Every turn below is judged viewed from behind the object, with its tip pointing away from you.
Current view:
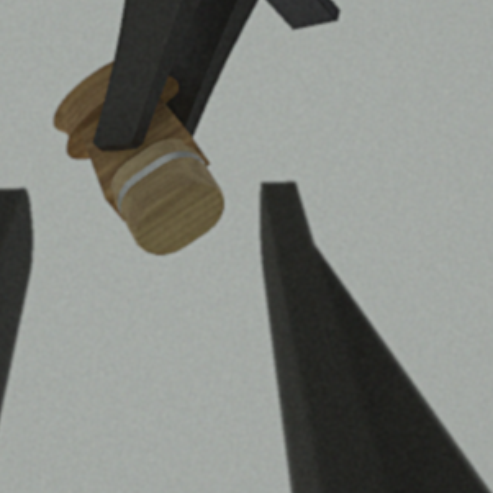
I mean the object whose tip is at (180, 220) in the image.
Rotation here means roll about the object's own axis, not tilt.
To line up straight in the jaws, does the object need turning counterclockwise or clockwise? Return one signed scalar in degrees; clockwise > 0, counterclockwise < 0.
+11.4
